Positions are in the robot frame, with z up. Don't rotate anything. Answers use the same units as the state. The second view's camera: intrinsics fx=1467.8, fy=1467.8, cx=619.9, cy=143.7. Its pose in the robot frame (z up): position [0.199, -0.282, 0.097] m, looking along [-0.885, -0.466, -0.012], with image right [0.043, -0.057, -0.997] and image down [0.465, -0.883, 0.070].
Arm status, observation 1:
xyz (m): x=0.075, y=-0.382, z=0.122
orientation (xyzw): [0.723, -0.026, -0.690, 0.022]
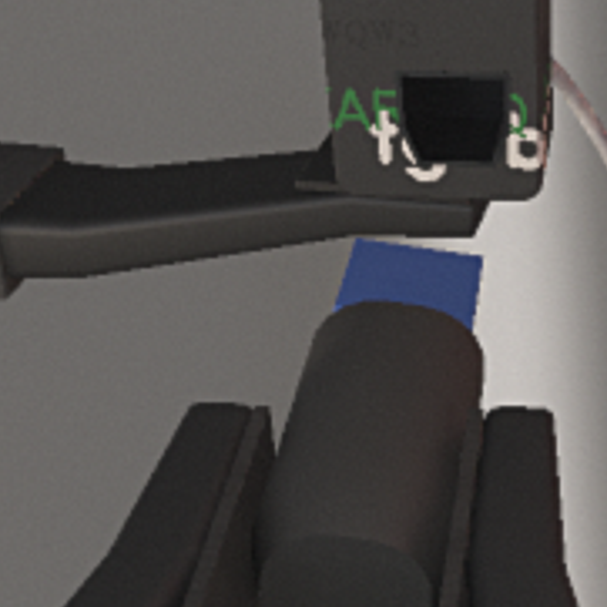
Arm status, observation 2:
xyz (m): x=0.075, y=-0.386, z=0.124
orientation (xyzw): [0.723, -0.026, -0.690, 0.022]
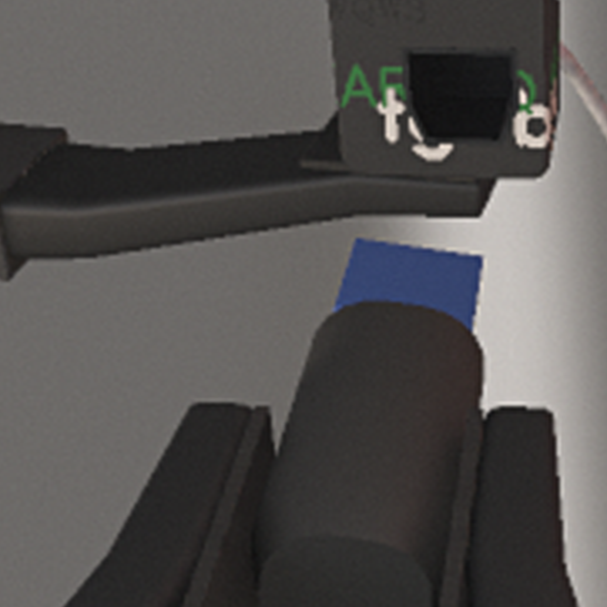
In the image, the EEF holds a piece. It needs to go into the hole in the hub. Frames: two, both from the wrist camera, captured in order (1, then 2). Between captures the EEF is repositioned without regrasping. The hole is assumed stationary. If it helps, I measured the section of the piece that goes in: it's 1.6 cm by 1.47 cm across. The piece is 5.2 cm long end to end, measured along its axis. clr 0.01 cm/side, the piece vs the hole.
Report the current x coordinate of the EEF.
0.075

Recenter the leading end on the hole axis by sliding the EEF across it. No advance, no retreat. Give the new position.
x=0.075, y=-0.384, z=0.125

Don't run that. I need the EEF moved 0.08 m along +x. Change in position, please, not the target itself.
x=0.080, y=0.000, z=0.000
